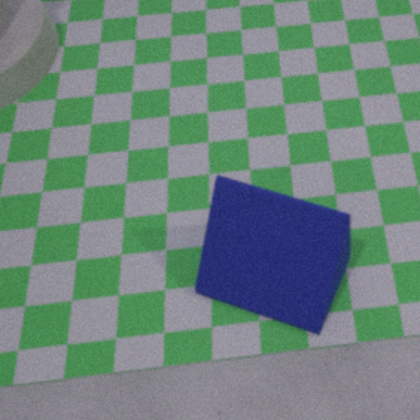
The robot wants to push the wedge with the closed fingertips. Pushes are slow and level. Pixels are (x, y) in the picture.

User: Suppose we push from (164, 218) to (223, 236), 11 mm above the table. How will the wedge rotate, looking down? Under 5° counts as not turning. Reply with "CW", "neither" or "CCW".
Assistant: neither
